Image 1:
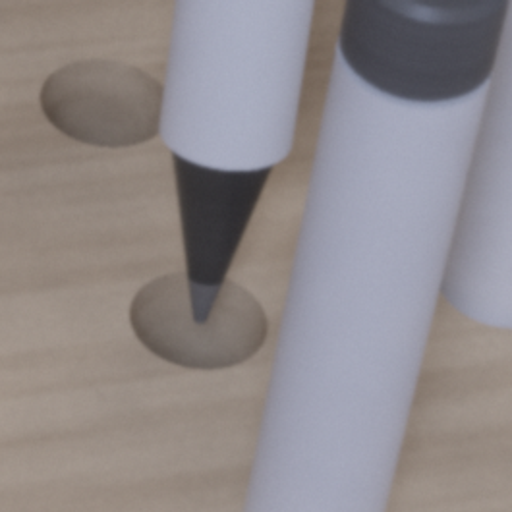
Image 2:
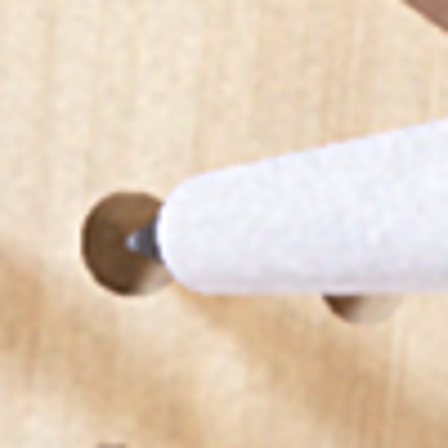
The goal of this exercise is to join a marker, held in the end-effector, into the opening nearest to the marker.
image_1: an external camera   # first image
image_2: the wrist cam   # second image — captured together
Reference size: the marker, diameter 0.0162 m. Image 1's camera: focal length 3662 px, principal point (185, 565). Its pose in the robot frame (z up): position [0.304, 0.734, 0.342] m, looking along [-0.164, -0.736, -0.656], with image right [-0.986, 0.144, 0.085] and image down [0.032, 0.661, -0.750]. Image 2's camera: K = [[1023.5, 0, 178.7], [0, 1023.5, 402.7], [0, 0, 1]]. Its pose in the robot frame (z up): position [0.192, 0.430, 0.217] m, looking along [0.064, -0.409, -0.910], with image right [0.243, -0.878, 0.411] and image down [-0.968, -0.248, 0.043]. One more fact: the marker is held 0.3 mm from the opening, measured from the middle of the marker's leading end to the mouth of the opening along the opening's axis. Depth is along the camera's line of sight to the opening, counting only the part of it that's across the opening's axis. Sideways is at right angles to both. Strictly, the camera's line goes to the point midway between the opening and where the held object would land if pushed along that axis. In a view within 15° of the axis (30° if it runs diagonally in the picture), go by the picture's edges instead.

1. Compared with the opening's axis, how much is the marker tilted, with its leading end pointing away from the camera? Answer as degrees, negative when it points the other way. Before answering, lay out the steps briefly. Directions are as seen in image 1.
If it were straight, the marker would be seen about 46° from end-on
It's seen about 56° from end-on
Its tail end leans 56 - 46 = 10° away from the camera, so its leading end points toward the camera
Answer: -10
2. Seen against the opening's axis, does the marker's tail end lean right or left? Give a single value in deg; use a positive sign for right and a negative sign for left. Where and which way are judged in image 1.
-2
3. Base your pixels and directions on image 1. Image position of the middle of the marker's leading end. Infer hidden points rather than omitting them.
(199, 319)
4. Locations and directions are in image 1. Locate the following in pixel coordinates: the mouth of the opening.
(198, 319)
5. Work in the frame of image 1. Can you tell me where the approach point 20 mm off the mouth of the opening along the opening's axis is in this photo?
(219, 203)
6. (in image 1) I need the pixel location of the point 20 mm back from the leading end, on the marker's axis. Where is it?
(218, 184)
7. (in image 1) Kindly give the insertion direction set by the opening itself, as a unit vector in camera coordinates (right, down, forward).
[-0.12, 0.66, 0.74]
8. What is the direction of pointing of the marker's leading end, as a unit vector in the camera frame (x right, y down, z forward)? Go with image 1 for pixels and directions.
[-0.11, 0.78, 0.61]
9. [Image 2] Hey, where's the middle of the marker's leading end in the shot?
(131, 243)
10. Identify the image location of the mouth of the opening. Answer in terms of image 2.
(132, 244)
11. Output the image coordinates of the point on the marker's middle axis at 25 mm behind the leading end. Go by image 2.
(204, 235)
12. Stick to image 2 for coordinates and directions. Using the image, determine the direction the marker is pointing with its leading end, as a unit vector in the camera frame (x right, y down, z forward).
[-0.45, -0.09, 0.89]
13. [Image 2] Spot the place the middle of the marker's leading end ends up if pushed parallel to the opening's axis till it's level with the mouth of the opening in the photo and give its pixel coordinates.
(131, 243)
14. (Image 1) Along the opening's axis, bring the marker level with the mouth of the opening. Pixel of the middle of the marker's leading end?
(199, 321)
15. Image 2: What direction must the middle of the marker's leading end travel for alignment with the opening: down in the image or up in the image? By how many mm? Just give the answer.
down, 0.2 mm
